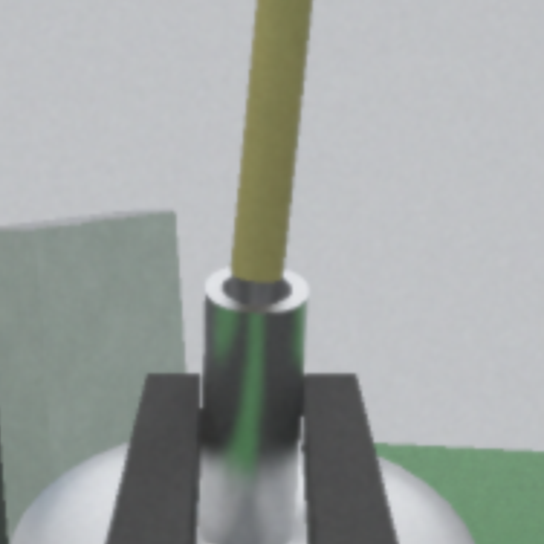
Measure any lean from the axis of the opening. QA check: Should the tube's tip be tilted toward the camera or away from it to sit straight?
The tip should be tilted 11° away from the camera.
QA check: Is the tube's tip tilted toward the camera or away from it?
The tip is tilted 11° toward the camera.
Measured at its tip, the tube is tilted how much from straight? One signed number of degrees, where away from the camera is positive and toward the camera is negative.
-11°
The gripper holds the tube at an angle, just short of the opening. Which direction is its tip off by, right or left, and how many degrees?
Left, 3 degrees
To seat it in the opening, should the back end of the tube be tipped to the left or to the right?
left
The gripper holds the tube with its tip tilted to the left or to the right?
The tip is tilted to the left.
